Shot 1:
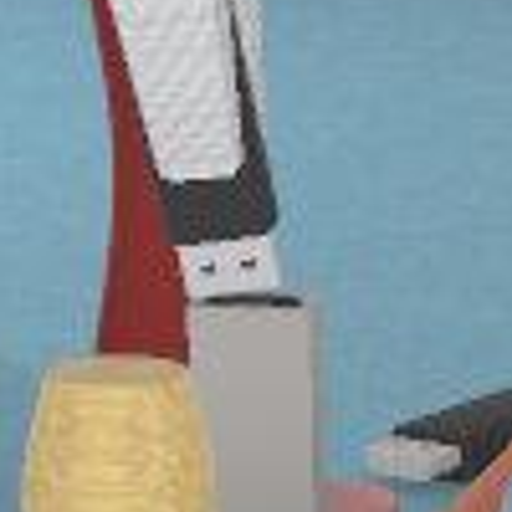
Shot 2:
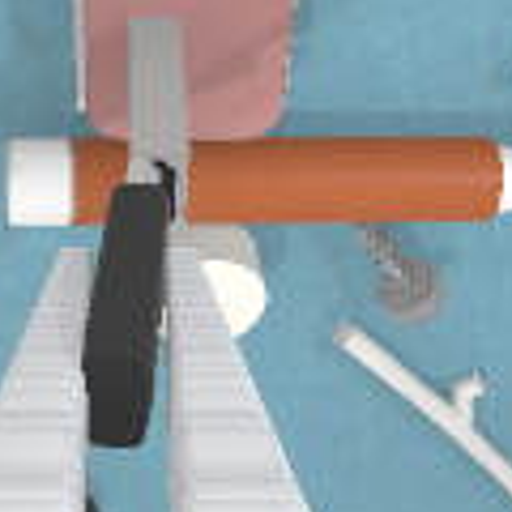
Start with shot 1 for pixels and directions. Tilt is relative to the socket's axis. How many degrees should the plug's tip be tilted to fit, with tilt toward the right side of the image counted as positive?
-10.8°
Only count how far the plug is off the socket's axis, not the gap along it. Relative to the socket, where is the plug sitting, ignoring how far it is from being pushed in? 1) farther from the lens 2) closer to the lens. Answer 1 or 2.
2
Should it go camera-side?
No.
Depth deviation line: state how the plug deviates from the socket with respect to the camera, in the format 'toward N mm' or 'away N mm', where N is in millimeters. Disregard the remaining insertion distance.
toward 2 mm
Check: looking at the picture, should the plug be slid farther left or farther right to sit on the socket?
Farther right
